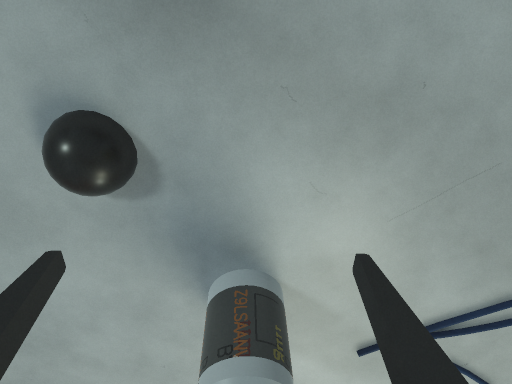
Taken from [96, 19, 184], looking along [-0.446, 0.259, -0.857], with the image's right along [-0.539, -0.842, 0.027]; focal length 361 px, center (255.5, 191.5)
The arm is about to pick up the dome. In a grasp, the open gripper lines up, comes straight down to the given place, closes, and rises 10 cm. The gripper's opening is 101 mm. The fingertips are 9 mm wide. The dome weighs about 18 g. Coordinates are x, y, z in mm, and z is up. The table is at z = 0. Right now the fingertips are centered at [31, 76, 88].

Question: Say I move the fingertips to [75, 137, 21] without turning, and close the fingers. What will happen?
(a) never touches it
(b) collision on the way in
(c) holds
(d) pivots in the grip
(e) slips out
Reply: e

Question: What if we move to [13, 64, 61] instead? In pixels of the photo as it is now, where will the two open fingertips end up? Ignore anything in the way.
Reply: [144, 230] and [380, 233]

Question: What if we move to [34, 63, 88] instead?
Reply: [85, 236] and [386, 239]
